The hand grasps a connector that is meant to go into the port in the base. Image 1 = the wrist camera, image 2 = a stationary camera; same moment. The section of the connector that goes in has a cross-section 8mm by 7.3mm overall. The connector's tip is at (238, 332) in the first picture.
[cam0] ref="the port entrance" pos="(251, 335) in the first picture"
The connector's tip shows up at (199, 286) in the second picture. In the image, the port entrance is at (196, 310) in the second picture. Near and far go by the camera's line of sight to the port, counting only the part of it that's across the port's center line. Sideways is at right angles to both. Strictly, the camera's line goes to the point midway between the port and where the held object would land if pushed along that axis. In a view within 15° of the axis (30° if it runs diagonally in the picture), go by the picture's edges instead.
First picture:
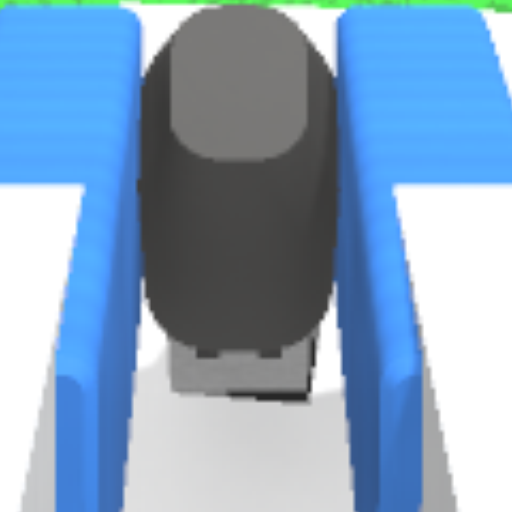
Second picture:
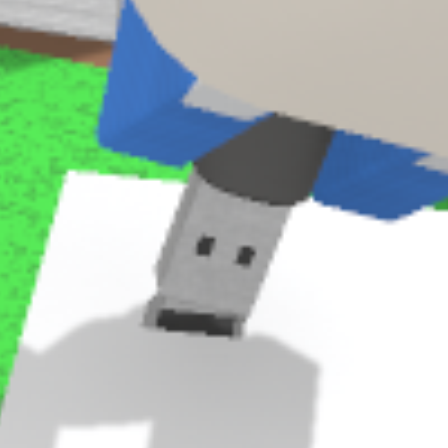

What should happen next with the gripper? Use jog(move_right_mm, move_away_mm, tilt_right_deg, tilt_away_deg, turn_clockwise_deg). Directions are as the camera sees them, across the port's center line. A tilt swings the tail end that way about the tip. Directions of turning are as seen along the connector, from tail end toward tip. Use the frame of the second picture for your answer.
jog(-0.1, 1.1, -14, -1, 11)
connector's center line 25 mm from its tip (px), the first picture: (238, 125)
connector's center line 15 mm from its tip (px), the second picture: (257, 134)
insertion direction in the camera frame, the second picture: [-0.07, 0.87, 0.49]
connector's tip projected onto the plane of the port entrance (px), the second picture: (197, 317)
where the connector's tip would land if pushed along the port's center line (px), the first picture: (251, 353)

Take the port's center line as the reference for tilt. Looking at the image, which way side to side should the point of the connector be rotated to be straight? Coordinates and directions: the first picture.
Right

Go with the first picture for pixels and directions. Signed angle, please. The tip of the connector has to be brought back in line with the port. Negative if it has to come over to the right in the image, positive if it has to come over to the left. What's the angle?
-12°
